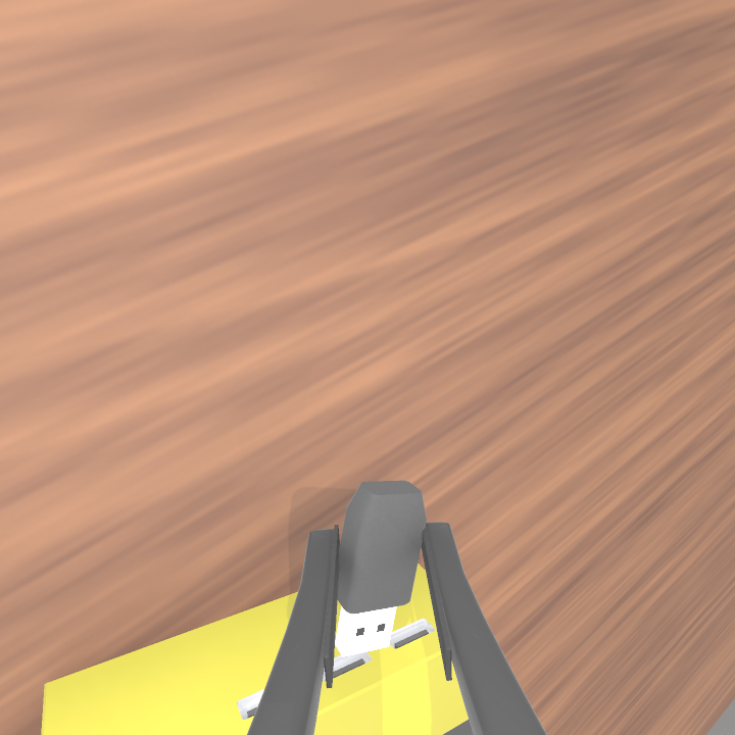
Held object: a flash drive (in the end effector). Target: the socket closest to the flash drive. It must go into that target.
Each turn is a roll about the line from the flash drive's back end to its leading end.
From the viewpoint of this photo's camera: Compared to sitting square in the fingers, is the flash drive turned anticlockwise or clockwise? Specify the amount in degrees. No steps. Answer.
Anticlockwise, 28.0°
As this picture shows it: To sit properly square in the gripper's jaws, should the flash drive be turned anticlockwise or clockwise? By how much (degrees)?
Clockwise, 28.0°
